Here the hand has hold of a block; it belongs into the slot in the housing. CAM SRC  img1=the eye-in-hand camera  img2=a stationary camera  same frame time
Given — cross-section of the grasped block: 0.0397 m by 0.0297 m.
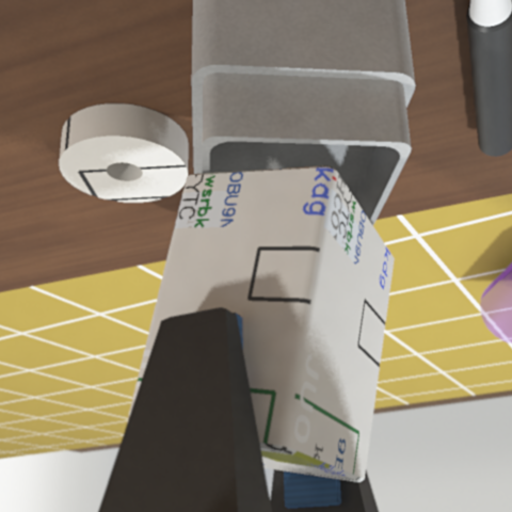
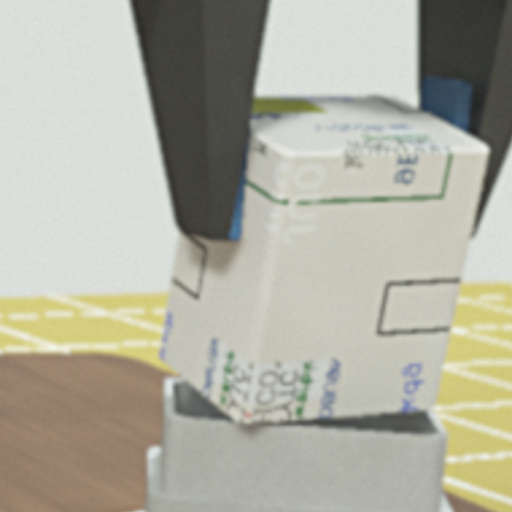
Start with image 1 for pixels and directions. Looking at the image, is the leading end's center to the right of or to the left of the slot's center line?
right

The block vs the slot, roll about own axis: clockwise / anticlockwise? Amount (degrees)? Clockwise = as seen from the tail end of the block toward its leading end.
anticlockwise, 30 degrees

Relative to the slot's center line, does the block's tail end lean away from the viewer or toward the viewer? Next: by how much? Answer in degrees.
away, 3 degrees

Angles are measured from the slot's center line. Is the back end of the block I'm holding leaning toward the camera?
No.

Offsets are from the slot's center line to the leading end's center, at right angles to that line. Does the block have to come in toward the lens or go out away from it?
out

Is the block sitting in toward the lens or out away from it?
in

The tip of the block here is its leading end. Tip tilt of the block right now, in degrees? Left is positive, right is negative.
-12°

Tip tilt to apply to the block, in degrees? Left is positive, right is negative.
+12°
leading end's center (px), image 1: [298, 218]
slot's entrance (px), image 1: [293, 205]
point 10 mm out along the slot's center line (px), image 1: [295, 250]
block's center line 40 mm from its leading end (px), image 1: [261, 418]
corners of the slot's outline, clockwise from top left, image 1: [209, 140], [405, 146], [354, 252], [208, 249]
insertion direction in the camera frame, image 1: [-0.03, -0.93, 0.36]
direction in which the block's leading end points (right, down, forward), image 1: [0.17, -0.94, 0.30]
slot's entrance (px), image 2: [301, 406]
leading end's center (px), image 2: [295, 384]
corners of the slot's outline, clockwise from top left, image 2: [172, 379], [419, 397], [441, 436], [173, 417]
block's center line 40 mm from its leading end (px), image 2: [336, 162]
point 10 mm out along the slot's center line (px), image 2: [306, 349]
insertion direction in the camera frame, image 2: [-0.06, 0.98, 0.20]
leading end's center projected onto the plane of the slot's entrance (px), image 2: [293, 405]
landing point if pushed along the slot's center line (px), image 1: [297, 202]

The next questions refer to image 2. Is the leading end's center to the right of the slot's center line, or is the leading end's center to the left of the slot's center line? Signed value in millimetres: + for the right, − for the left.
-1.3
